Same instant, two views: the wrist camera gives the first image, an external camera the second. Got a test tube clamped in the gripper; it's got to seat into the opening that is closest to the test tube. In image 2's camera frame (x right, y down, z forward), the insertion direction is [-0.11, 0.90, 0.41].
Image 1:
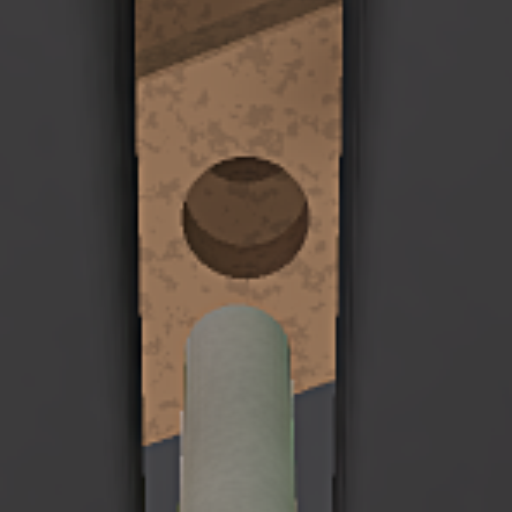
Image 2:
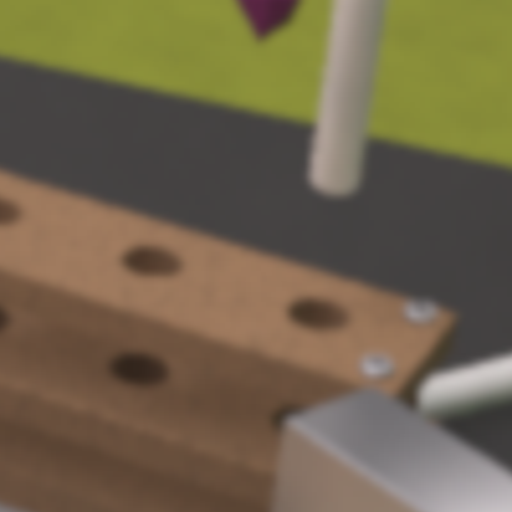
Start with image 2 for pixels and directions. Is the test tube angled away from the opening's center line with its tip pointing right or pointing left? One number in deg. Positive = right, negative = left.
-0.1

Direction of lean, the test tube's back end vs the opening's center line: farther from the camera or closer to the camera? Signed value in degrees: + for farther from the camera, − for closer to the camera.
0.0

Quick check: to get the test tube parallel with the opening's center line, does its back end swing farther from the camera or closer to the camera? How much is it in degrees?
0.0°

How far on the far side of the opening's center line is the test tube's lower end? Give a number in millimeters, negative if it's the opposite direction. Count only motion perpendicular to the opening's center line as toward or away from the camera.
0.4

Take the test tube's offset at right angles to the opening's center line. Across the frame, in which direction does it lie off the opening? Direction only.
left

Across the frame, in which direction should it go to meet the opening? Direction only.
right
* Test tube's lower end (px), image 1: (237, 349)
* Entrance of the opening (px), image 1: (245, 218)
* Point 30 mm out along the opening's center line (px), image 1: (246, 367)
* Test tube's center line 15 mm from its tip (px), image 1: (237, 435)
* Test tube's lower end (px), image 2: (334, 183)
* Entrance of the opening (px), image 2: (318, 314)
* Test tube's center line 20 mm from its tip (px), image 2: (349, 82)
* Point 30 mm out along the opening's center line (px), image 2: (340, 167)
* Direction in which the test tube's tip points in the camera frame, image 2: [-0.11, 0.90, 0.41]
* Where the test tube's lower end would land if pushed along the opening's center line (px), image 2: (315, 312)
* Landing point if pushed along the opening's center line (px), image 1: (237, 220)
